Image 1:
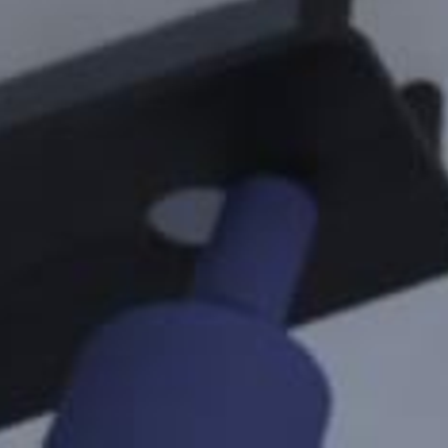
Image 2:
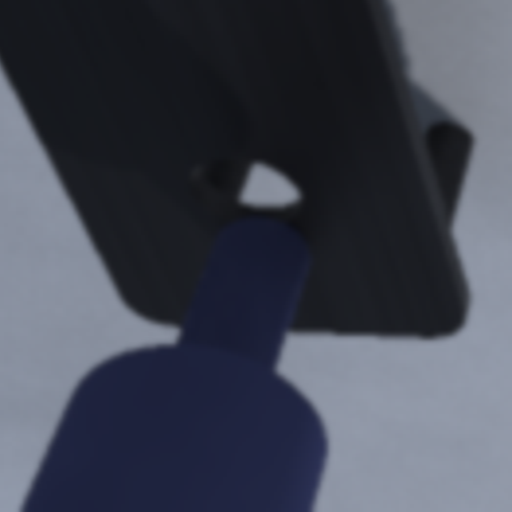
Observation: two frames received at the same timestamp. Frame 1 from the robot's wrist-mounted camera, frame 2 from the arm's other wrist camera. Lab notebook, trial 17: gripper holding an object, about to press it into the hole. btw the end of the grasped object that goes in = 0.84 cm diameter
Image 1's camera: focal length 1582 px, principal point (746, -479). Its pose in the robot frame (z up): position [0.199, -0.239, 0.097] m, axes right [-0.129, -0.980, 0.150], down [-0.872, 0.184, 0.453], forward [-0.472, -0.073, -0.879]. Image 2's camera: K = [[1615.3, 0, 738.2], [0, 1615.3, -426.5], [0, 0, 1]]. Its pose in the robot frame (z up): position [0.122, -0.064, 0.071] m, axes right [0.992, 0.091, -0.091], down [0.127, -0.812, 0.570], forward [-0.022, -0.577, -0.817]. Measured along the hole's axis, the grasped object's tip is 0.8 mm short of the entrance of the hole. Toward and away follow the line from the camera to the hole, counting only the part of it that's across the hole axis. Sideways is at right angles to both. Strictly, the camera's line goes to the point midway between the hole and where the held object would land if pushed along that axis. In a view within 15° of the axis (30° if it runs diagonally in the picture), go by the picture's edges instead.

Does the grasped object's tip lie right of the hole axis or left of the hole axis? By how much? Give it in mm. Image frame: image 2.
Right, 3.2 mm
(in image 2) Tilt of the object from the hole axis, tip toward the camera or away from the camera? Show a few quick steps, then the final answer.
If it were straight, the object would be seen about 61° from end-on
It's seen about 51° from end-on
Its rear end leans 61 - 51 = 10° toward the camera, so its tip points away from the camera
So: Away
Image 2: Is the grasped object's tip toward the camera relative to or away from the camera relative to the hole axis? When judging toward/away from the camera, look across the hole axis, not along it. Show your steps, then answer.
Image 2: tip at (263, 250), hole at (245, 194)
Image 1: tip at (270, 207), hole at (199, 226)
Let g be the gap along the axis, d the offset away from image 2's camera, and s the offset to the right in image 2
s ≈ 3.2 mm
In image 2 it looks 3.8 mm out along the axis: 0.86 g + 0.51 d - 0.01 s = 3.8
In image 1 it looks 5.8 mm across the axis (right is positive): 0.99 d - 0.12 s = 5.8
Solving: g = 0.8 mm, d = 6.2 mm
So: Away
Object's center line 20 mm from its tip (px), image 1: (195, 419)
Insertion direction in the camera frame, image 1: [-0.15, -0.45, 0.88]
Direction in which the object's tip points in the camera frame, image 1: [0.02, -0.43, 0.90]
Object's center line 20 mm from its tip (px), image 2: (187, 464)
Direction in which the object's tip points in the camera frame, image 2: [0.02, -0.43, 0.90]
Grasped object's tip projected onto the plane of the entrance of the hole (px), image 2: (266, 242)
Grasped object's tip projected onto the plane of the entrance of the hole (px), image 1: (271, 200)
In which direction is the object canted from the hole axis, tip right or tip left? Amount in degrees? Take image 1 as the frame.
Right, 10 degrees
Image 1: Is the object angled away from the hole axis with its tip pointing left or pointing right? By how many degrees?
Right, 10 degrees
